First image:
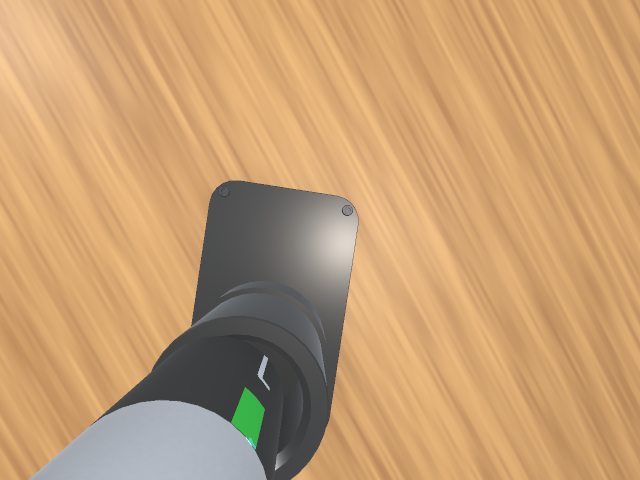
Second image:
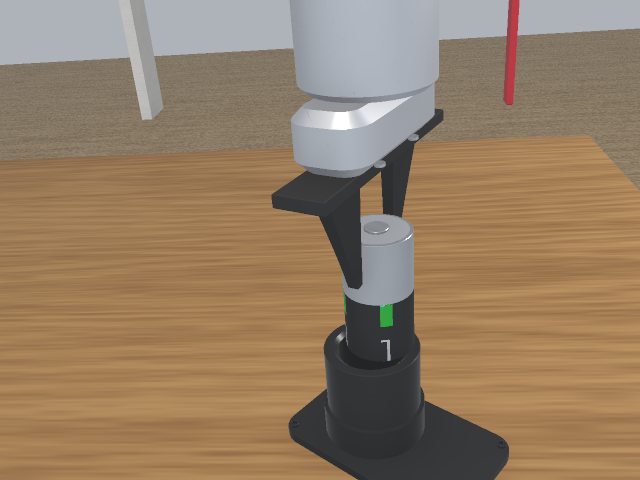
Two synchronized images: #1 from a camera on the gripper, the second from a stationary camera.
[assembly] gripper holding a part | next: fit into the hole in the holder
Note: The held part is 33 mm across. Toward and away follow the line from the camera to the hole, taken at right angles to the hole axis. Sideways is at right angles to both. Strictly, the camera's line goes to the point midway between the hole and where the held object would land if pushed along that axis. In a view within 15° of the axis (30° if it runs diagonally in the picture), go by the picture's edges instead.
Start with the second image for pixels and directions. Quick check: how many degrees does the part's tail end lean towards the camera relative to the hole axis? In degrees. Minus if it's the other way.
0

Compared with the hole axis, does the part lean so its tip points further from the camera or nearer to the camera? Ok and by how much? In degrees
0°

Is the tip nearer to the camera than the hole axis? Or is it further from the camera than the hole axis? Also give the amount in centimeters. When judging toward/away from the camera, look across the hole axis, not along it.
further, 0.3 cm

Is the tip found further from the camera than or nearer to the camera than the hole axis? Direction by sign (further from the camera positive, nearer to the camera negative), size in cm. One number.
0.3

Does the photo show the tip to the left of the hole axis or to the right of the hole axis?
right
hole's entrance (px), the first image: (236, 408)
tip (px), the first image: (217, 400)
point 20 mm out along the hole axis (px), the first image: (214, 466)
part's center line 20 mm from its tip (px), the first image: (188, 456)
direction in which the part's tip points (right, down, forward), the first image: [-0.05, -0.01, 1.00]
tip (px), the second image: (380, 340)
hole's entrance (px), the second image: (371, 345)
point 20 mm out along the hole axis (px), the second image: (370, 310)
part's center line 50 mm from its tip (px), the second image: (377, 250)
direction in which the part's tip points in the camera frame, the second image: [0.07, 0.89, 0.45]
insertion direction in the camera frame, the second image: [0.07, 0.89, 0.45]
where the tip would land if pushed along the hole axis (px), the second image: (380, 341)
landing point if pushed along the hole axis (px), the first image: (217, 400)
